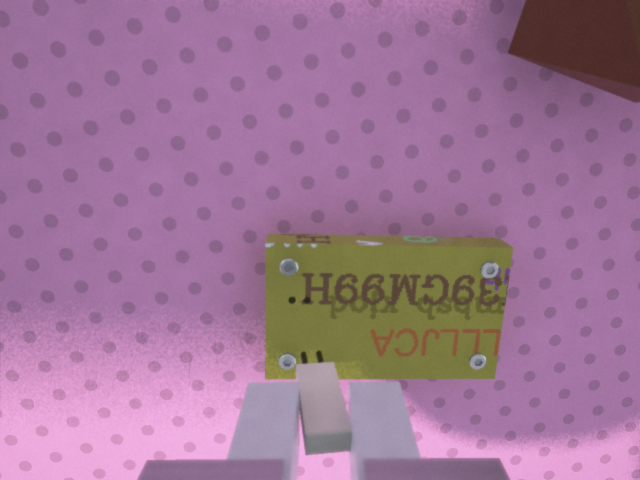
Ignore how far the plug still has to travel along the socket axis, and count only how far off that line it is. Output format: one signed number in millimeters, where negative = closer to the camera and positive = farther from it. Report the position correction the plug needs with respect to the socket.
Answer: -8
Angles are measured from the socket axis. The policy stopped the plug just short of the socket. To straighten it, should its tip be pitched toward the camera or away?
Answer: Its tip should be pitched away from the camera.
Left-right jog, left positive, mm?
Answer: 2 mm
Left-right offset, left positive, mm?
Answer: -2 mm
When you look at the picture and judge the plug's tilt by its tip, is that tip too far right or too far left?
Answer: The tip is too far left.
